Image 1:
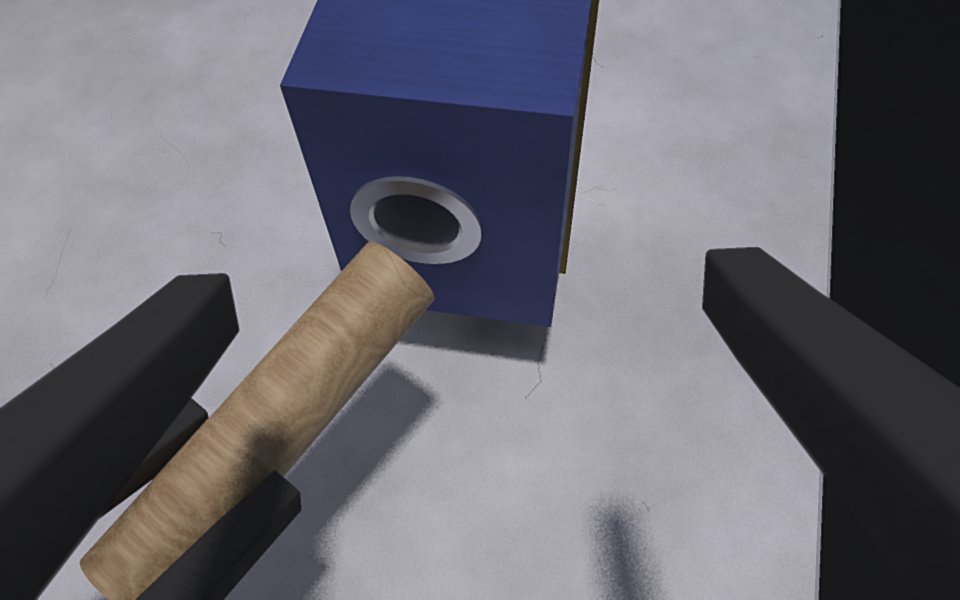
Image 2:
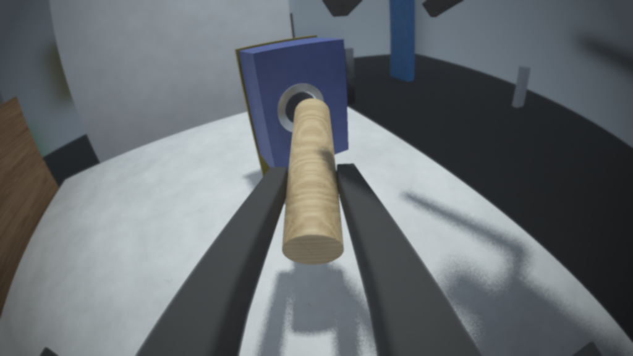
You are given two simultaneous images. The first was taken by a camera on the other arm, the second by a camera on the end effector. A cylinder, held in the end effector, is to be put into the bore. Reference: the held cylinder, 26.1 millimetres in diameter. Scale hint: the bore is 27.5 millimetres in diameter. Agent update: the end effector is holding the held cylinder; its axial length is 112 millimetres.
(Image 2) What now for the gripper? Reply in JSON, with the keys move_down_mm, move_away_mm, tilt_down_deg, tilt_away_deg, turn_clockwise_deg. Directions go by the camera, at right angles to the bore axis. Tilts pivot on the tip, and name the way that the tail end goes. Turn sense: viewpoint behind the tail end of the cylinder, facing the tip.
{"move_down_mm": 0.7, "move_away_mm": 1.1, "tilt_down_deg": -25, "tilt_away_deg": 17, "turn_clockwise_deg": 0}
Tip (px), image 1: [400, 272]
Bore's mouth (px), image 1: [415, 225]
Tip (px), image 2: [312, 114]
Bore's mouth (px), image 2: [301, 108]
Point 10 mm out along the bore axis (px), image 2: [307, 112]
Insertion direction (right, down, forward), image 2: [-0.48, -0.48, 0.73]
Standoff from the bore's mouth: 19 mm
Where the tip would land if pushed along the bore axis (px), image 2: [301, 107]
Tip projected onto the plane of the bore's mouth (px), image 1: [414, 222]
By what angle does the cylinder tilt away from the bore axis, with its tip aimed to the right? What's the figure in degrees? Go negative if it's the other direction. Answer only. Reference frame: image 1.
25
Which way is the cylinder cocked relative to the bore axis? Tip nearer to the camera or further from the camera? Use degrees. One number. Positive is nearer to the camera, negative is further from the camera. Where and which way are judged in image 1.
16
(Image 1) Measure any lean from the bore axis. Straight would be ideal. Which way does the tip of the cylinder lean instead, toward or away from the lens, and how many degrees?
Toward the lens, 16°
